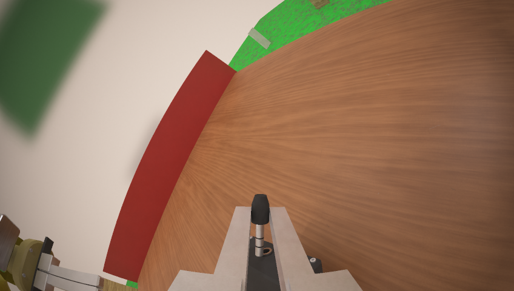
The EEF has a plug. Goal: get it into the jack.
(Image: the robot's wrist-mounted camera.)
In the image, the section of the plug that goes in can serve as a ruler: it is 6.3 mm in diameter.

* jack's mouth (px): (265, 251)
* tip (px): (259, 255)
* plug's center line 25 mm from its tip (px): (259, 227)
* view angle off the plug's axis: 58°
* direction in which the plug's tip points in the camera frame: [-0.02, 1.00, 0.00]
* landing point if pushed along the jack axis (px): (260, 259)
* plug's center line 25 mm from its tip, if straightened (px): (250, 228)
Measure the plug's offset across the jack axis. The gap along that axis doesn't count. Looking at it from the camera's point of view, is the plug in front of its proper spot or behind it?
front
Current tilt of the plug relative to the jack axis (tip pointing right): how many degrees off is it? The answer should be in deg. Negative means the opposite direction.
-15
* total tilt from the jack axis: 15°
